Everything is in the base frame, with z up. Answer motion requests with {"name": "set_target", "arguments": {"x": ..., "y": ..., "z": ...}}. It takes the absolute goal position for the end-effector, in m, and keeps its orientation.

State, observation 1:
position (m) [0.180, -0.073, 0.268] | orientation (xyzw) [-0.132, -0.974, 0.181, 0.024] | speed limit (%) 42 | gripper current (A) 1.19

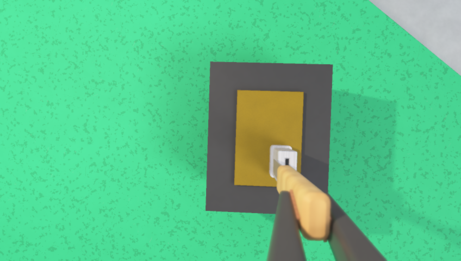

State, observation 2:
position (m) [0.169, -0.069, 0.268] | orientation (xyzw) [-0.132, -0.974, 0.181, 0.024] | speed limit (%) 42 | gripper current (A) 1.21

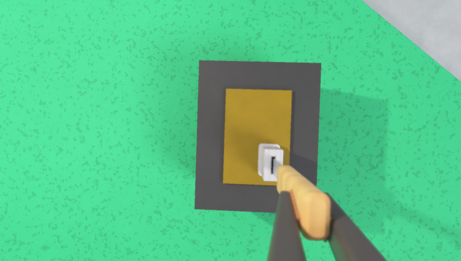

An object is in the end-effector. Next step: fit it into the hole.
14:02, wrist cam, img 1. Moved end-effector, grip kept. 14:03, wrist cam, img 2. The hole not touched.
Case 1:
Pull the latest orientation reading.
[-0.132, -0.974, 0.181, 0.024]
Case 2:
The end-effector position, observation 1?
[0.180, -0.073, 0.268]
